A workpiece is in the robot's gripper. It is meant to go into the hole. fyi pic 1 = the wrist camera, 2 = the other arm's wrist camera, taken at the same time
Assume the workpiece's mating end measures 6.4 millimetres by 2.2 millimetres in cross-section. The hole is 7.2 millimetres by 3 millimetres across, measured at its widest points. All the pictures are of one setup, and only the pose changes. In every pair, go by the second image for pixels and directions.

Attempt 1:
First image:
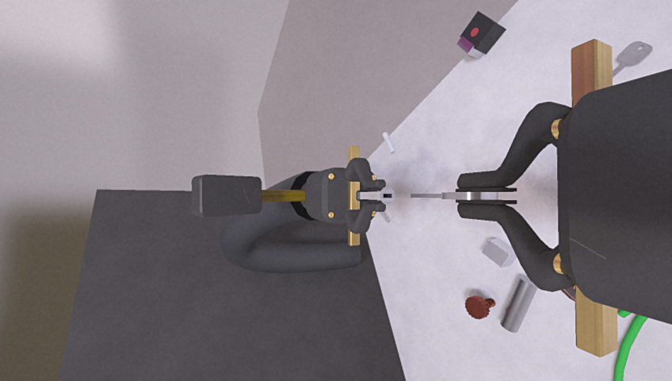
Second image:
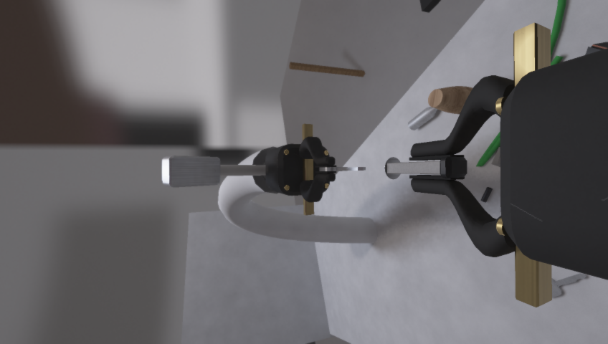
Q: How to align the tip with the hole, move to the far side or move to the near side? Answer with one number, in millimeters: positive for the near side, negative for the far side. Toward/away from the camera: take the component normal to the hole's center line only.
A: 0.0

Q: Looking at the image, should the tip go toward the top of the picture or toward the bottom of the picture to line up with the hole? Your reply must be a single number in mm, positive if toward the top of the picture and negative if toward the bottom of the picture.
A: 0.0

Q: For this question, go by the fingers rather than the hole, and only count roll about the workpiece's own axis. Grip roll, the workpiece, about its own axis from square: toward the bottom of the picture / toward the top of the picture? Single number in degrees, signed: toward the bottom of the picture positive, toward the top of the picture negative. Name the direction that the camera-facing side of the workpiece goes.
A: 0.0

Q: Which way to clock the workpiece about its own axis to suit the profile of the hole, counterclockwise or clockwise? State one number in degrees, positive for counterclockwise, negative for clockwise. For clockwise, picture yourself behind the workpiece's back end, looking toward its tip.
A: 0.0

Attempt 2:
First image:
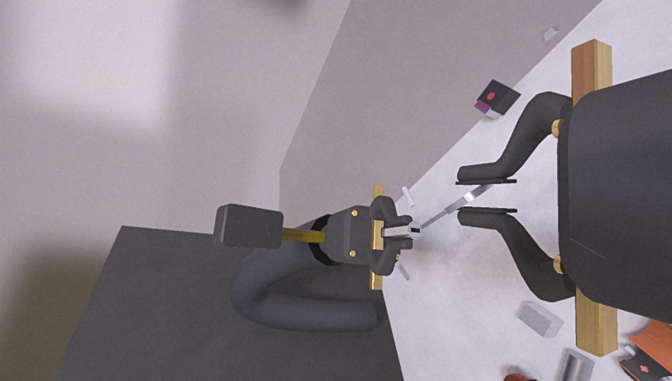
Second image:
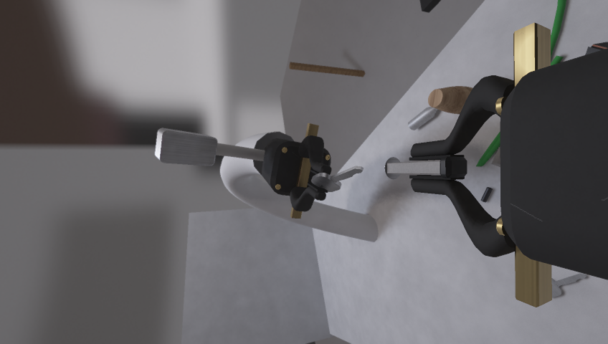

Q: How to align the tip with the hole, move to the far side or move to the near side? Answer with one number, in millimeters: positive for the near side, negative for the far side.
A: -8.2

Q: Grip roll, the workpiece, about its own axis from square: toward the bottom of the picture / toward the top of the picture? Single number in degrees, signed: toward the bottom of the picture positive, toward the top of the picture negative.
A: -25.2

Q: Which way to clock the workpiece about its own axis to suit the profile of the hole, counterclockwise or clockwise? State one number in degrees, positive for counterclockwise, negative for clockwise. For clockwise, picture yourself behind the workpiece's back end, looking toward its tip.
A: -32.0

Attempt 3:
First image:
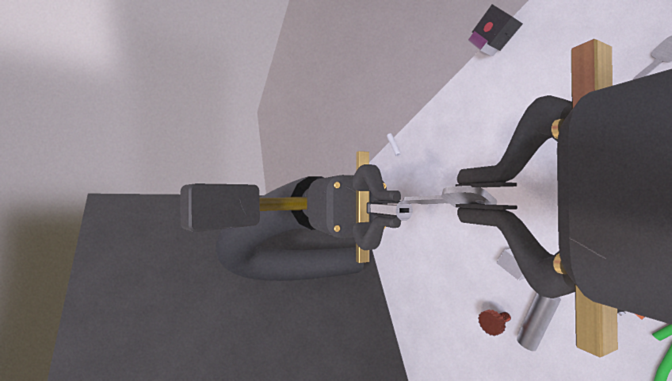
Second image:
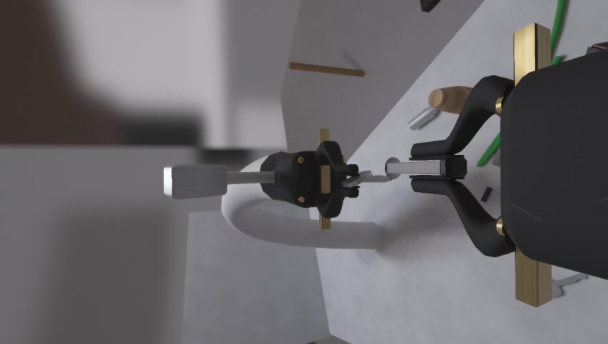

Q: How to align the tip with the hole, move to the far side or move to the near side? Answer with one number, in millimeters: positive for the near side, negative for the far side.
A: -0.8

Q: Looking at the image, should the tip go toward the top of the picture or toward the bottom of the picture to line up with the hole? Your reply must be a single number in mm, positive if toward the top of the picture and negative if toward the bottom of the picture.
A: 5.5

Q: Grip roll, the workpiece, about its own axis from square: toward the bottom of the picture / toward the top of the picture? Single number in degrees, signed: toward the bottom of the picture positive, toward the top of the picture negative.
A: 25.8

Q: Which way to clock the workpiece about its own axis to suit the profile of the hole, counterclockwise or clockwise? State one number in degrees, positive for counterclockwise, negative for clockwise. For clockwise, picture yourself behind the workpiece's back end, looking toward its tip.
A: 25.6

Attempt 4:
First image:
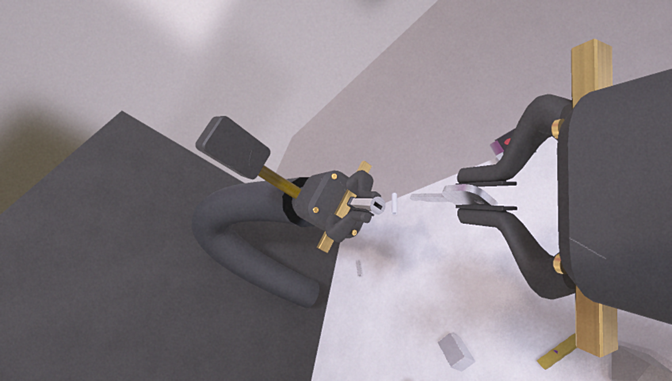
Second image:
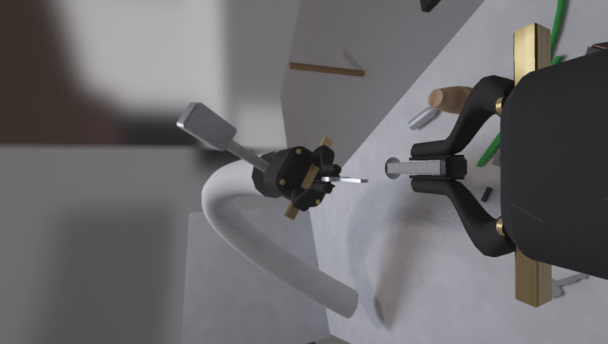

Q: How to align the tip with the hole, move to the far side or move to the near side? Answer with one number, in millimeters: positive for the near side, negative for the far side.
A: 3.3

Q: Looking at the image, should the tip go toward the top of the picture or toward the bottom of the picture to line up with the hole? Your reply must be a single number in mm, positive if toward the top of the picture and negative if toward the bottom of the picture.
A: 8.1

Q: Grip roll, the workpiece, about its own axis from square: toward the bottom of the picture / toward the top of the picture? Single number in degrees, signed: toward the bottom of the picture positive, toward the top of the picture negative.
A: 29.5

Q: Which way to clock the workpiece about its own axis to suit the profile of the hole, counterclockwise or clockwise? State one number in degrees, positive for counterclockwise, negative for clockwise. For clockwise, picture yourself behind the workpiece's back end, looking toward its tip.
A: -0.6
